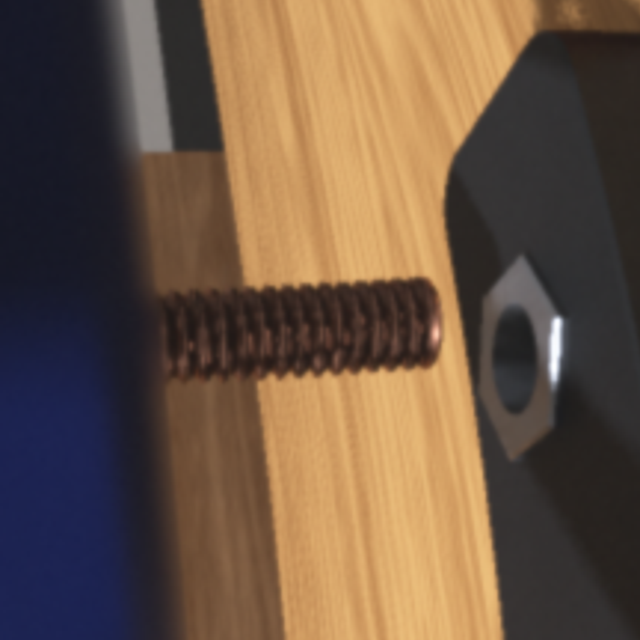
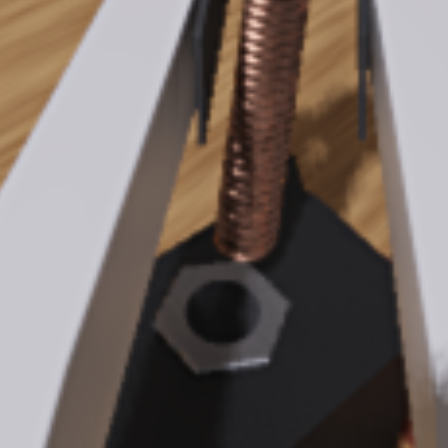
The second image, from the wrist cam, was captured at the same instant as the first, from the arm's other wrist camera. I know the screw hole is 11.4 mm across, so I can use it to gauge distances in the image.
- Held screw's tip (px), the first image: (428, 322)
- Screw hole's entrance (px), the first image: (514, 359)
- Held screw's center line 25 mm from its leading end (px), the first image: (193, 336)
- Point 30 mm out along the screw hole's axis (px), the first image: (230, 369)
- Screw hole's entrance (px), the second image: (223, 311)
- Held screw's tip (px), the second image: (244, 238)
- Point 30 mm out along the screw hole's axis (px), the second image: (252, 146)
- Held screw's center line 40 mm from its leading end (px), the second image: (275, 14)
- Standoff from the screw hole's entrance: 8 mm
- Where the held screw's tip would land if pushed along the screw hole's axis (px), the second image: (237, 277)
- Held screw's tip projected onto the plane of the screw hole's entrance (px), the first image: (493, 320)

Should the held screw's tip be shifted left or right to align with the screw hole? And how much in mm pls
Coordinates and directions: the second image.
Left, 1 mm

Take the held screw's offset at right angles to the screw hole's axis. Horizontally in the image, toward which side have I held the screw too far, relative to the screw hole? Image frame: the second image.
The right.

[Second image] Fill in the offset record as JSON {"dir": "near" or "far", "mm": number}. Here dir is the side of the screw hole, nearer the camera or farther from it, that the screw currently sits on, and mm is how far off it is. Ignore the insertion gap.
{"dir": "far", "mm": 6}

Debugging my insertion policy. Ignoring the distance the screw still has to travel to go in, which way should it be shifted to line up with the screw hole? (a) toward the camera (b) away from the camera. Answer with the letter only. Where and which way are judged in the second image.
a
